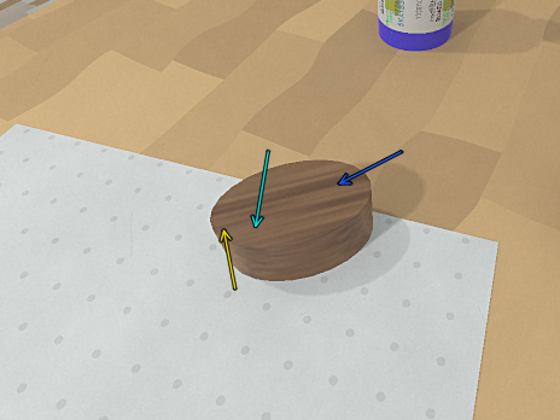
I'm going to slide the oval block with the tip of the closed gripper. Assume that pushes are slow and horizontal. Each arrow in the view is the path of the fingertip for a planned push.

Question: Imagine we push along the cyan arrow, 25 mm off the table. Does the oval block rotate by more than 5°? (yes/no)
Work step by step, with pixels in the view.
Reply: The push goes from [268, 151] to [255, 226].
In the view, it goes mostly down.
The center of mass is at [298, 219]. Projected to the push's height, it's at [295, 208].
The push's line passes left of the center of mass.
Pushing down, left of the center of mass, turns it counterclockwise.
Answer: yes
